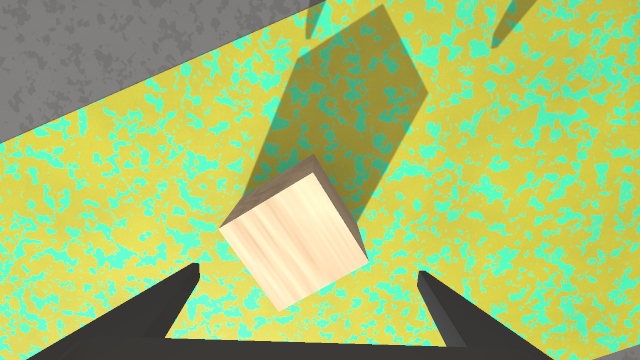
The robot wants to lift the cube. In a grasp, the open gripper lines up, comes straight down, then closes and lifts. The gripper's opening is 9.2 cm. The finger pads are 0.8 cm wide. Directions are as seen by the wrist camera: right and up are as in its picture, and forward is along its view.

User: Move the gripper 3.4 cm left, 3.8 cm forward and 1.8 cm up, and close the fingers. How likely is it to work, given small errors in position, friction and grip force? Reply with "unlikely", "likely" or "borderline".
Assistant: unlikely

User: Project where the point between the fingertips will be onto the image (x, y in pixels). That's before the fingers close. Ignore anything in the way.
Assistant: [247, 220]

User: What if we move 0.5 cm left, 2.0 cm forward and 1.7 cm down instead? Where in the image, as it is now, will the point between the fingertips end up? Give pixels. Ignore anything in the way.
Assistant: [300, 298]

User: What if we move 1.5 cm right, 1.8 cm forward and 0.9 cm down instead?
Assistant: [341, 283]
